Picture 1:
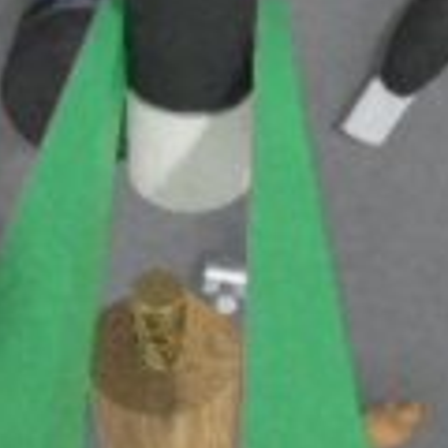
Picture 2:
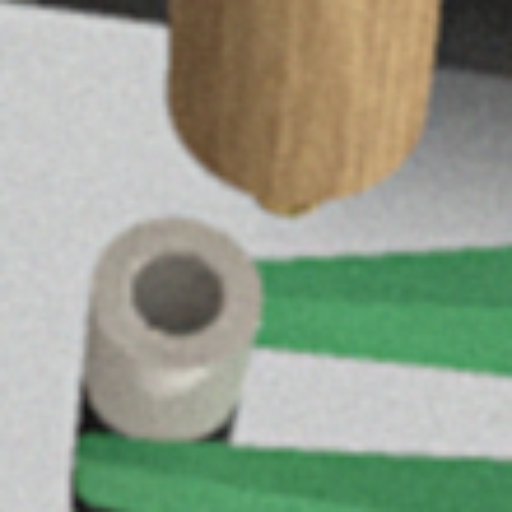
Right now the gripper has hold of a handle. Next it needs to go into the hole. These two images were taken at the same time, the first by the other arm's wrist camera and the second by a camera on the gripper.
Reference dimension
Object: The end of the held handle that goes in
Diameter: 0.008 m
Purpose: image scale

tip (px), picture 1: (158, 289)
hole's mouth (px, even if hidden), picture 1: (190, 169)
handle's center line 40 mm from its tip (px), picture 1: (165, 434)
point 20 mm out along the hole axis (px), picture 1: (192, 267)
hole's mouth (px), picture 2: (176, 291)
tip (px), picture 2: (288, 185)
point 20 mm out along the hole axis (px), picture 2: (193, 186)
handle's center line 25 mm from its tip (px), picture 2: (301, 29)
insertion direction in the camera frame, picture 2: [-0.10, 0.64, 0.76]
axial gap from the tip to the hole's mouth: 15.2 mm
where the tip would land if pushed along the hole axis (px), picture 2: (270, 264)
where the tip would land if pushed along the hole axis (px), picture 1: (154, 213)
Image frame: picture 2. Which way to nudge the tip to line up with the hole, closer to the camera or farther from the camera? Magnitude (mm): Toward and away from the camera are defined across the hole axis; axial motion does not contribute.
closer, 5.2 mm
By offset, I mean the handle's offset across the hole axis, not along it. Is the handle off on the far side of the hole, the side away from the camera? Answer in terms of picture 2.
Yes
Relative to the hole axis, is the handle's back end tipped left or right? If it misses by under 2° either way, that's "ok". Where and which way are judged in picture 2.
left
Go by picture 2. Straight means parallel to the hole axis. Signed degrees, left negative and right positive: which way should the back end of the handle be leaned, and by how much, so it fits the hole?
+4°
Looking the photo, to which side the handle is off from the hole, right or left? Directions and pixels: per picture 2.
Right
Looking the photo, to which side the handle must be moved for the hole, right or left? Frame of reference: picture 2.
Left
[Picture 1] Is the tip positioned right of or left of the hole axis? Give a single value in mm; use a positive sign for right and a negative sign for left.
-5.2
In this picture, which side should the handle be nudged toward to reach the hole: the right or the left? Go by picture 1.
It should be nudged toward the right.
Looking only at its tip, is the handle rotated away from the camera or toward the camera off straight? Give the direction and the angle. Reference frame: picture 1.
Toward the camera, 4°
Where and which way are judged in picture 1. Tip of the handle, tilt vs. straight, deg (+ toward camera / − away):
4°
